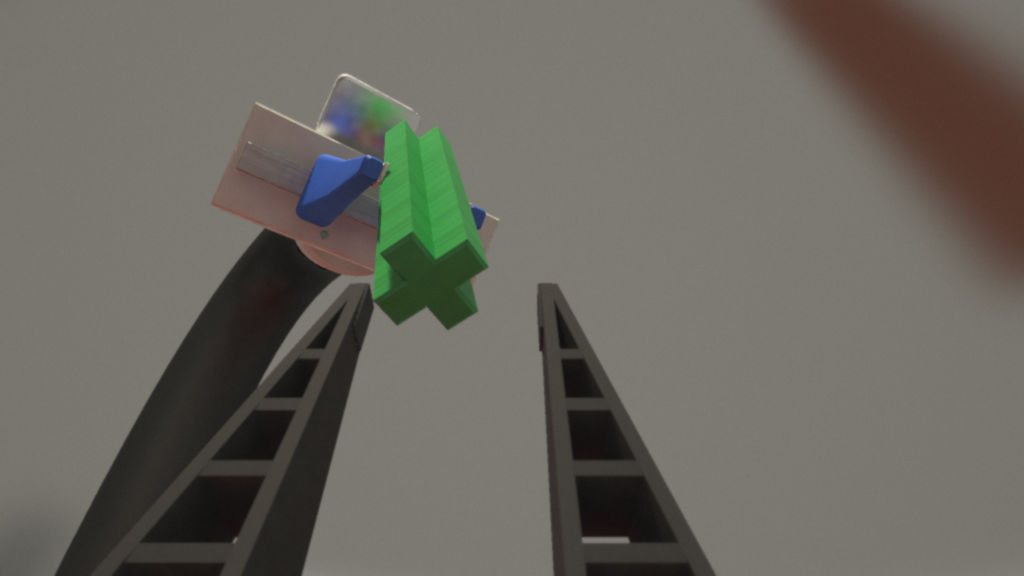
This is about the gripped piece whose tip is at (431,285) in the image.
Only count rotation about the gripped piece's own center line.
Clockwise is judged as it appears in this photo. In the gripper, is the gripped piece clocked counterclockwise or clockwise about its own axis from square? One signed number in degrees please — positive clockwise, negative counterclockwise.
28
